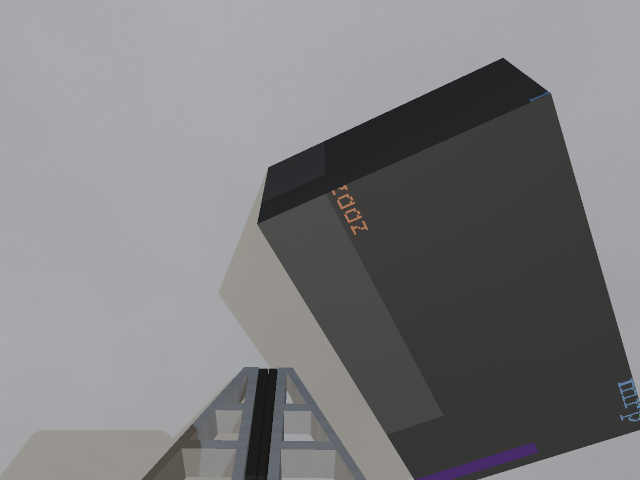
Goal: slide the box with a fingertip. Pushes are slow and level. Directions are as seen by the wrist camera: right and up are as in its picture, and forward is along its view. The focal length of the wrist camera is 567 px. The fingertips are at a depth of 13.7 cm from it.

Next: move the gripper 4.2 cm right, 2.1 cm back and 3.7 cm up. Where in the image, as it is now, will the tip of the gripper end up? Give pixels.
(466, 219)

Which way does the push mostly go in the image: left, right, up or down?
right

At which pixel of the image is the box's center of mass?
(459, 299)

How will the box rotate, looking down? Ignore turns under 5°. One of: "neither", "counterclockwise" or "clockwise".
clockwise

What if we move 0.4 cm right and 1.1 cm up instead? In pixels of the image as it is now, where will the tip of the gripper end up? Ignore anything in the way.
(283, 330)

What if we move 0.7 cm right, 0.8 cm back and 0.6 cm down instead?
(295, 411)
